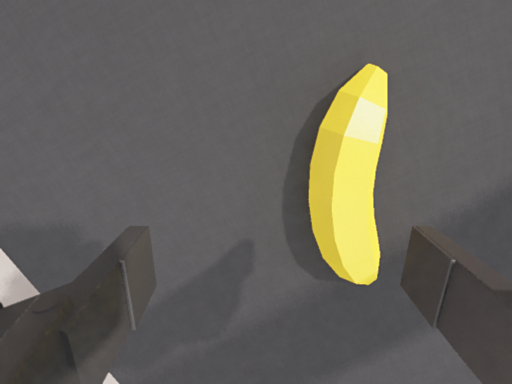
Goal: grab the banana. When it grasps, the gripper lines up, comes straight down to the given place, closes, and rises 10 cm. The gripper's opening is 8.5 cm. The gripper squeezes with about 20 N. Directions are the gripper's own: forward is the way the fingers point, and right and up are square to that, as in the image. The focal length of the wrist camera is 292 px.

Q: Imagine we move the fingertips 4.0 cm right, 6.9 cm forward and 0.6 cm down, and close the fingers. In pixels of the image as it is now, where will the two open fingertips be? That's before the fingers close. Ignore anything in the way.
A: (264, 199) and (412, 199)

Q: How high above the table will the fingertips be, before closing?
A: 1.1 cm

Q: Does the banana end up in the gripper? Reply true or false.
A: true

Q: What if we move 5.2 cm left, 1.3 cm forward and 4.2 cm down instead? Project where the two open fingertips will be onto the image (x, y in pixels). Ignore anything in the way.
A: (49, 326) and (250, 325)

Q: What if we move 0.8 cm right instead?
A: (177, 256) and (428, 256)

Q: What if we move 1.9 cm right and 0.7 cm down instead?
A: (210, 272) and (454, 272)

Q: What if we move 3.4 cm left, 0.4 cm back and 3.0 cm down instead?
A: (61, 337) and (301, 336)

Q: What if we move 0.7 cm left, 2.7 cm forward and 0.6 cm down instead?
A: (158, 233) and (356, 233)

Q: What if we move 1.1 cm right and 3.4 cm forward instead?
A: (201, 215) and (391, 215)
